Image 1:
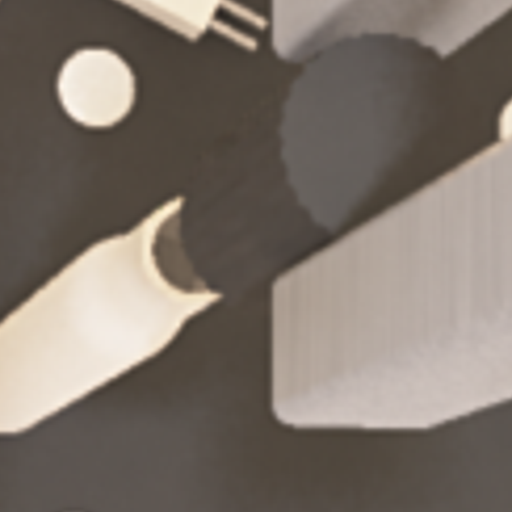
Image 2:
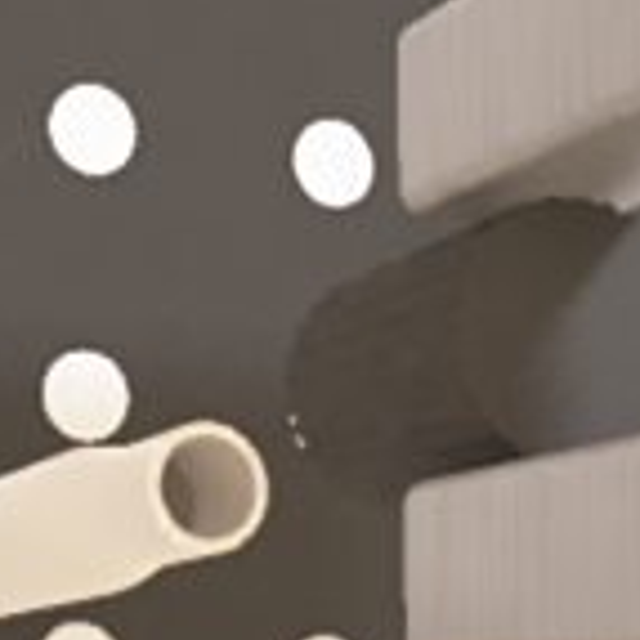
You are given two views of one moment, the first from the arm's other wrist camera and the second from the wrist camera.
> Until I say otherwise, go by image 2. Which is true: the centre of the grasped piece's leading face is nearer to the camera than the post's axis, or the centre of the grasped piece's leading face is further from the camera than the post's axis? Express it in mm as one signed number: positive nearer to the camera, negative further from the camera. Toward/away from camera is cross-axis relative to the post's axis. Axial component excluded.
-3.0

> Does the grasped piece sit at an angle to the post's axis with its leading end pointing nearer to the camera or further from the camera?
Further

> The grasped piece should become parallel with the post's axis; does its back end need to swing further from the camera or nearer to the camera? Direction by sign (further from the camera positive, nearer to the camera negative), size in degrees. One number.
2
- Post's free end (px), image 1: (193, 250)
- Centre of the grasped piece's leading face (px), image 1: (269, 221)
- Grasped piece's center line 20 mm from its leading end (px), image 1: (363, 156)
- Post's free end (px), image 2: (208, 487)
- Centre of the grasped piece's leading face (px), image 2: (393, 390)
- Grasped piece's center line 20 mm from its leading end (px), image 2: (545, 343)
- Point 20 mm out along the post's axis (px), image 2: (319, 454)
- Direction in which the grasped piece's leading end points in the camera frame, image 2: [-0.34, 0.04, 0.94]
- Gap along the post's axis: 27.7 mm
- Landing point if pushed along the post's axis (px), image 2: (230, 444)
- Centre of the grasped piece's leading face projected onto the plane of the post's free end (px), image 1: (174, 285)
